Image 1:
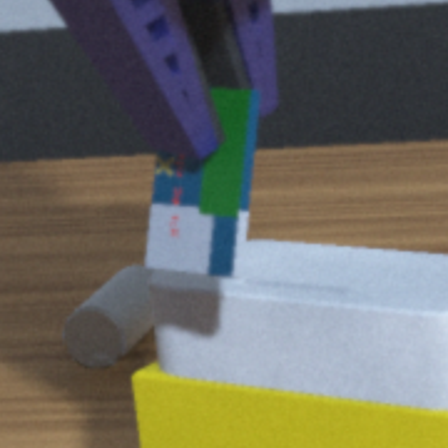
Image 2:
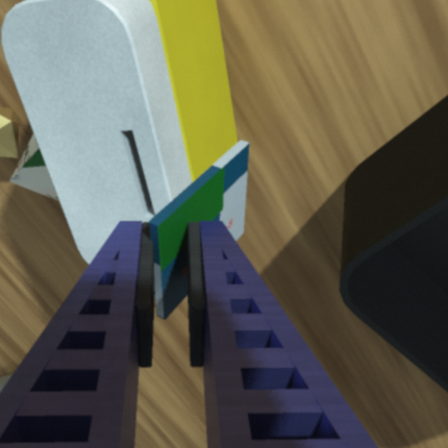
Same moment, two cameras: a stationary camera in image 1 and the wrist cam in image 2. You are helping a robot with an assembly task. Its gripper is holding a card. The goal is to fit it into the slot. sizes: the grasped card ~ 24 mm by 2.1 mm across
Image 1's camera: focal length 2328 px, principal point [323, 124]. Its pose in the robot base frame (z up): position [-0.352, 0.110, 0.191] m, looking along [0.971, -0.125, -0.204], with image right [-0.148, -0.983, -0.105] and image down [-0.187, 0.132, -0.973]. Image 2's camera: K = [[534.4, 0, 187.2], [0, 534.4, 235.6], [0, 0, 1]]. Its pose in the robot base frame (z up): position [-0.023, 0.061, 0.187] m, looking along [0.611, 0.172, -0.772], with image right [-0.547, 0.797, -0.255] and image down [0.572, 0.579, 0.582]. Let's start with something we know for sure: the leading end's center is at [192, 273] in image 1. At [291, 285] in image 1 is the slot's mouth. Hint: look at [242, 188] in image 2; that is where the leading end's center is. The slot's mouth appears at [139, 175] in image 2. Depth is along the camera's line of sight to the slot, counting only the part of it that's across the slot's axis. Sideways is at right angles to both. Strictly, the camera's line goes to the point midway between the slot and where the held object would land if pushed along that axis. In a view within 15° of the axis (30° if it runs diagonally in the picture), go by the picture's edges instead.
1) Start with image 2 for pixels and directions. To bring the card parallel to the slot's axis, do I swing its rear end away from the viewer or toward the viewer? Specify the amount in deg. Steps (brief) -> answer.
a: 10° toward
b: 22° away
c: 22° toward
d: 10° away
If it were straight, the card would be seen about 33° from end-on
It's seen about 43° from end-on
Its rear end leans 43 - 33 = 10° away from the viewer, so its leading end points toward the viewer
Answer: a
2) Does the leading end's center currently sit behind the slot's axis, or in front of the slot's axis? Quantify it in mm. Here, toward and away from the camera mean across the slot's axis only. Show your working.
Image 2: leading end at [242, 188], slot at [139, 175]
Image 1: leading end at [192, 273], slot at [291, 285]
Let g be the gap along the axis, d the offset away from image 2's camera, and s the offset to the right in image 2
s ≈ 23.1 mm
In image 2 it looks -10.3 mm out along the axis: 0.59 g + 0.8 d - 0.11 s = -10.3
In image 1 it looks 4.0 mm out along the axis: 0.96 g + 0.26 d - 0.08 s = 4.0
Solving: g = 10.9 mm, d = -17.7 mm
Answer: in front, 17.7 mm
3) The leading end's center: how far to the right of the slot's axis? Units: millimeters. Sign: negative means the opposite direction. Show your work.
Leading end at [242, 188], slot at [139, 175]
Gap along the axis ≈ 10.8 mm
Pushed straight in, it lands at [250, 165]
Its miss has a component of 94.5 px to the right
Scale that way ≈ 4.08 px/mm
Offset = 94.5 / 4.08 = 23.2 mm
Answer: 23.2
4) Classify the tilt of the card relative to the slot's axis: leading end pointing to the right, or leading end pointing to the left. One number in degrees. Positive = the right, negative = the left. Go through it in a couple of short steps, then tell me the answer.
Leading end at [242, 188]
30 mm back along its center line: [163, 268]
If it were straight, that would be at [212, 275]
The difference has a component of 45.2 px to the left
At about 5.52 px/mm, that's 45.2 / 5.52 = 8.2 mm
Its rear end leans asin(8.2 / 30) = 16° that way, so its leading end points to the right
Answer: 16
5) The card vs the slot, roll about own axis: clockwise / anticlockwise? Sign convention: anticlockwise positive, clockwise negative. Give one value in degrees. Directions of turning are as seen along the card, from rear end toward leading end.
-12
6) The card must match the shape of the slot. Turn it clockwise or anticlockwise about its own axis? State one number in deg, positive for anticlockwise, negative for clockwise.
12
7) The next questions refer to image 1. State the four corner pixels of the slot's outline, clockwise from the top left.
[233, 283], [243, 278], [352, 288], [342, 293]
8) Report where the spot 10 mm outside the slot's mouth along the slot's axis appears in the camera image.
[286, 233]
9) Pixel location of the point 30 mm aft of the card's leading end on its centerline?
[209, 100]
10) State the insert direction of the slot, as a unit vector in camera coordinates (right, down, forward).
[0.10, 0.97, 0.20]
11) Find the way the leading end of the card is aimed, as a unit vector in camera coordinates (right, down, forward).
[-0.10, 0.99, -0.06]
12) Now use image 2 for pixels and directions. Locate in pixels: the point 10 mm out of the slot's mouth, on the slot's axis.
[125, 196]
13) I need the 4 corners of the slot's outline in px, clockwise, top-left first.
[120, 131], [132, 130], [155, 216], [144, 216]
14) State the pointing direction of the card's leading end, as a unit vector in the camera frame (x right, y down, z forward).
[0.55, -0.55, 0.63]
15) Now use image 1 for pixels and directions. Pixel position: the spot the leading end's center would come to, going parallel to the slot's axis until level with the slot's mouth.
[199, 333]
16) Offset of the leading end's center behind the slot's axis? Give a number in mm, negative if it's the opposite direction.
-23.3
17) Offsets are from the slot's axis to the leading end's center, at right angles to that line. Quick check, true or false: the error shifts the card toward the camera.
True
